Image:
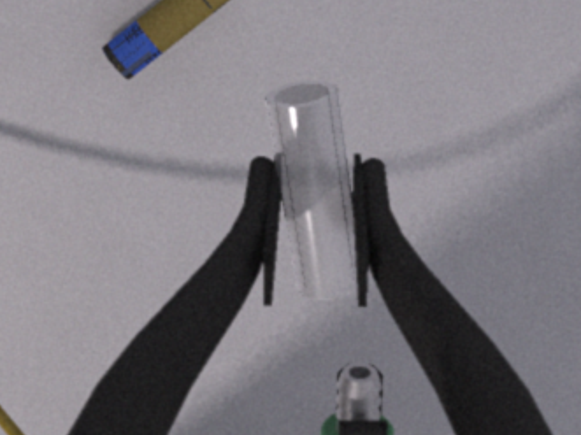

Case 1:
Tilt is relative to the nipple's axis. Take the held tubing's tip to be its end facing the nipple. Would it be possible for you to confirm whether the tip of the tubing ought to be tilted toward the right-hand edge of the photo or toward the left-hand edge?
It ought to be tilted toward the left-hand edge.
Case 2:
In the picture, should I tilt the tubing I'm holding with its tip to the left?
Yes
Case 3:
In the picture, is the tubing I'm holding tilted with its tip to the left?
No
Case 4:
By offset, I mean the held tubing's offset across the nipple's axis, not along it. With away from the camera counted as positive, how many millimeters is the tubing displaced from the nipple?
-3.3 mm
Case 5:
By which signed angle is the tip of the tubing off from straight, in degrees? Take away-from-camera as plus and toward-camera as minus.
+4°
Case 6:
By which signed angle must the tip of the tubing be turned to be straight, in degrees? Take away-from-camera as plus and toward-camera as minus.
-4°
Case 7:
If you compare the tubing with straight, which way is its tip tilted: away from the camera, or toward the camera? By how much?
Away from the camera, 4 degrees
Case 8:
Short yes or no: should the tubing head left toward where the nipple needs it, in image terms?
No
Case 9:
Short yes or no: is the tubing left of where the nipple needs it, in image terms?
Yes
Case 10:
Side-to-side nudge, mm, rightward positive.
5.9 mm
